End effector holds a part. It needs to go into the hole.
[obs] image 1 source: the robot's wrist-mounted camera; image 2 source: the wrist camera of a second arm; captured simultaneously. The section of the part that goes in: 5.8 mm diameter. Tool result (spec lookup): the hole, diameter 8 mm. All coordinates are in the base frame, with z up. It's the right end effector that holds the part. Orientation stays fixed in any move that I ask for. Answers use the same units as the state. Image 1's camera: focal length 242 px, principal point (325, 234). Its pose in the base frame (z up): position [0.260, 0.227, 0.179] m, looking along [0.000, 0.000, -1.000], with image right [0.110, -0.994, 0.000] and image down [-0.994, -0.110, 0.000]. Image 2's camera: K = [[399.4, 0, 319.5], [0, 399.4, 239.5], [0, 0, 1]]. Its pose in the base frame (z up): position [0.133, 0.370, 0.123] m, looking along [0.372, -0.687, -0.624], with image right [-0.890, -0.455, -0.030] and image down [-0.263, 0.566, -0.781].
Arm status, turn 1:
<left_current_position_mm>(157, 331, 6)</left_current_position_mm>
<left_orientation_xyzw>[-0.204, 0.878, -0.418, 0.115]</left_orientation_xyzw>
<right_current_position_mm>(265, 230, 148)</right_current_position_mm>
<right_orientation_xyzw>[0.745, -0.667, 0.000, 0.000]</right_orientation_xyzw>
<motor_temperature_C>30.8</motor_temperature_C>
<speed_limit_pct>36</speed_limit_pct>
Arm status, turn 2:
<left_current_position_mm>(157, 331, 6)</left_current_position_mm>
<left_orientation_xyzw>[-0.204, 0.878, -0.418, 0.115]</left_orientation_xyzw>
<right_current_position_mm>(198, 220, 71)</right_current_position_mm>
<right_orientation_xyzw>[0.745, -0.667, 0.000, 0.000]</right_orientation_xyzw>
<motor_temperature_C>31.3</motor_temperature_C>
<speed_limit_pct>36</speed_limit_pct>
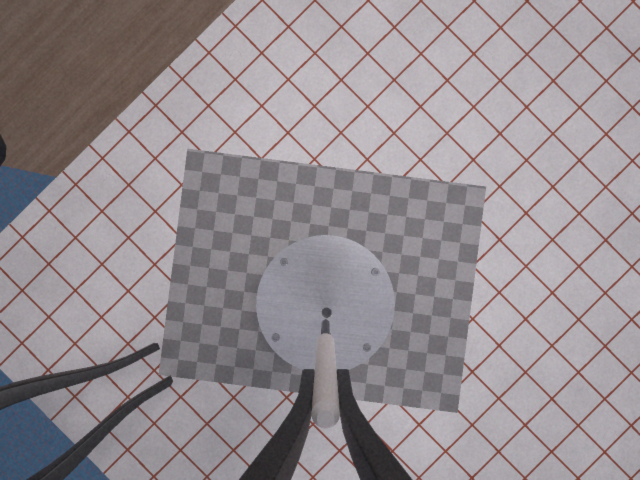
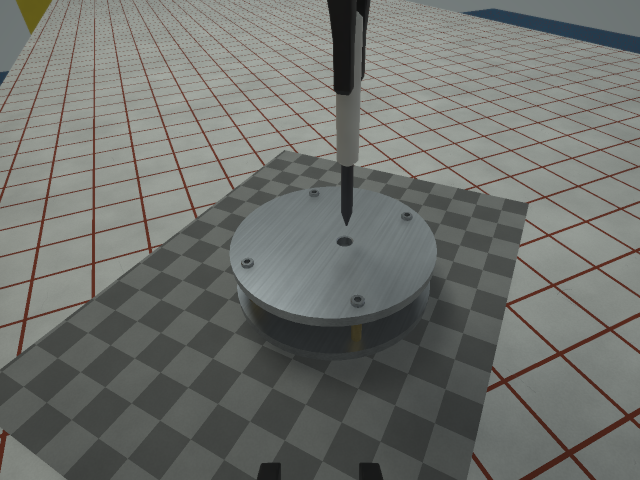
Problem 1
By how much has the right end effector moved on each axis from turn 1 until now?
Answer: (-67, -10, -77)
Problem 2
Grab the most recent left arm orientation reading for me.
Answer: [-0.204, 0.878, -0.418, 0.115]
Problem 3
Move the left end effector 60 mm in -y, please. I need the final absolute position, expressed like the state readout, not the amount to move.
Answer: (157, 271, 6)
